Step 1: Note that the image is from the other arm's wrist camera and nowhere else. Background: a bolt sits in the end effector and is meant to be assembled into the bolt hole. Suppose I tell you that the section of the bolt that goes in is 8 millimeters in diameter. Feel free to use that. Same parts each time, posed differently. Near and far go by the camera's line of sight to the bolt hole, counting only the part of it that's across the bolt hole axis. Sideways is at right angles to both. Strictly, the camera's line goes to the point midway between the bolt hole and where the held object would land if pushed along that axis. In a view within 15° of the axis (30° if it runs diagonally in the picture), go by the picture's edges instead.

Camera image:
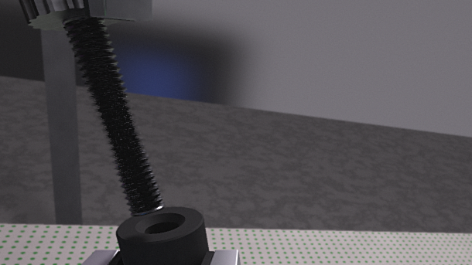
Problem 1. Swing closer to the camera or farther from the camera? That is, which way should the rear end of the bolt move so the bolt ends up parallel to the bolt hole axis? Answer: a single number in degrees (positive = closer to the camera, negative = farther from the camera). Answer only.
11.6
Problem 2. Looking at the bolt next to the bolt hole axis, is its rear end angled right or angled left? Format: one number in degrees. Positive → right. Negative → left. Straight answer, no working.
-5.8
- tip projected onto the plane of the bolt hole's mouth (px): (153, 233)
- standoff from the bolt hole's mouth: 5.8 mm

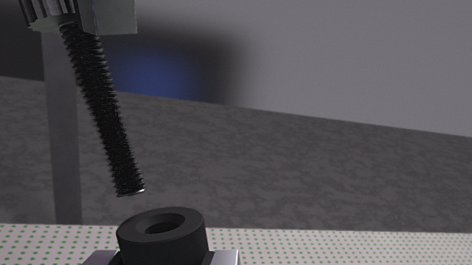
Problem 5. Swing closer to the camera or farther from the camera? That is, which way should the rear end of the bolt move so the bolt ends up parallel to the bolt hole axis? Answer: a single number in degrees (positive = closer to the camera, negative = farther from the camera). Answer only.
12.8
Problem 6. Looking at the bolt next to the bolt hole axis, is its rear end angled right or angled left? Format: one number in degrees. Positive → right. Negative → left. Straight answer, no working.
-4.8
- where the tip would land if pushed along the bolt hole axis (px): (136, 211)
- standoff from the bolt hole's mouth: 5.2 mm

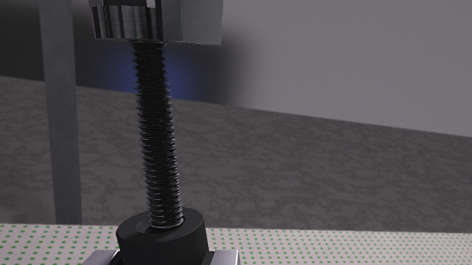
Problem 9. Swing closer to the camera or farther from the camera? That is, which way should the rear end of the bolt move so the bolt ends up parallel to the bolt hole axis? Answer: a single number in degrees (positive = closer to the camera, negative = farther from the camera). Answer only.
4.1
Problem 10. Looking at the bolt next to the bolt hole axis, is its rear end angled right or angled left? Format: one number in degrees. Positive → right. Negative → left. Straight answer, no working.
5.0
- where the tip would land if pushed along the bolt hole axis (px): (167, 226)
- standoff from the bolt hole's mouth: 0.6 mm

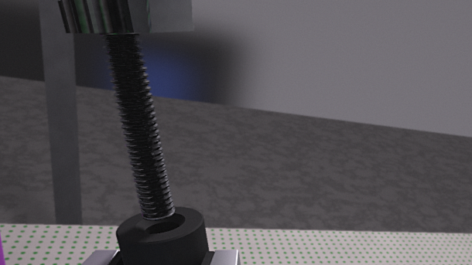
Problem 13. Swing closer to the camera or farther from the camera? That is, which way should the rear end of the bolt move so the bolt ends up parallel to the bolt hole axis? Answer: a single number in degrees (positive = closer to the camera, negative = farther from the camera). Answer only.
0.0
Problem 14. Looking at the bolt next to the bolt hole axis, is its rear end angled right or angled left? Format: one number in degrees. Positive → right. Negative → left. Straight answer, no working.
0.0
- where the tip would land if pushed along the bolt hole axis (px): (160, 222)
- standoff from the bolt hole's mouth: 2.3 mm

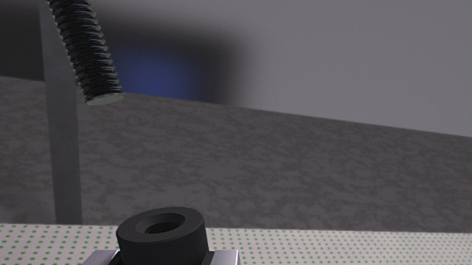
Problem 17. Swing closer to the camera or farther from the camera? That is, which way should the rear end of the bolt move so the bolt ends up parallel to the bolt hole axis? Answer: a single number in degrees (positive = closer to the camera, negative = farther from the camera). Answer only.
18.9
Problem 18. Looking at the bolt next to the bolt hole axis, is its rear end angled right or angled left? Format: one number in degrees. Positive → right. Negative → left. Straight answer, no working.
-6.7
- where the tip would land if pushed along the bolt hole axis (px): (136, 229)
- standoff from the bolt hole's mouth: 30.6 mm

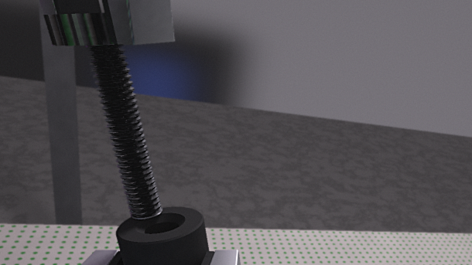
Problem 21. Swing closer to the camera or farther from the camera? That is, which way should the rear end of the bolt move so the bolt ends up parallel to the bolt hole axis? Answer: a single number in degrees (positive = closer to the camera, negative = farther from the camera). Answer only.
-0.8
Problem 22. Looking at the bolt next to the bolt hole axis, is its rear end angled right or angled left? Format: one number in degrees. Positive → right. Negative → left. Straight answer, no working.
-1.1
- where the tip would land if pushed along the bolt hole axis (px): (147, 214)
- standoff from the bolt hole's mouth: 0.2 mm

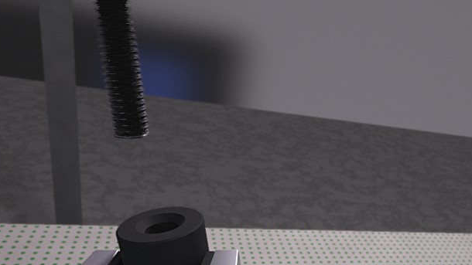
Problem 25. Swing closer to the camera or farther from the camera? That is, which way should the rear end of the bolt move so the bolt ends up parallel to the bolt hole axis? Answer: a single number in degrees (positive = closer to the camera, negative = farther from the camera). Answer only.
-1.8
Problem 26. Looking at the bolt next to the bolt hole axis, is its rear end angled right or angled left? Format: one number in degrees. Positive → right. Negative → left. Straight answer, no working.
3.6
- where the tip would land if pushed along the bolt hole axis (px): (150, 217)
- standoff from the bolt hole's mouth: 21.4 mm

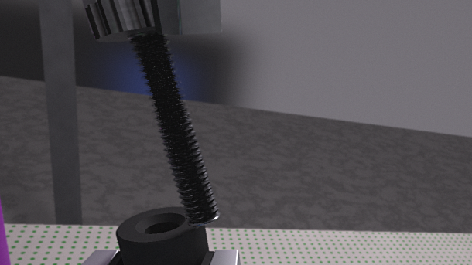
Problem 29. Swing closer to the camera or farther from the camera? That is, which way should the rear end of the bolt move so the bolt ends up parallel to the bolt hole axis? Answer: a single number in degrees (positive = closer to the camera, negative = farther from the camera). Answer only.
7.5
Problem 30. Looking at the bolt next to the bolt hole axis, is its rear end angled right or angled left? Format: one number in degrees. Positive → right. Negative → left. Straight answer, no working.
-6.6
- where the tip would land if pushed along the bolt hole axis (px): (205, 229)
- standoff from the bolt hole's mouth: 2.5 mm
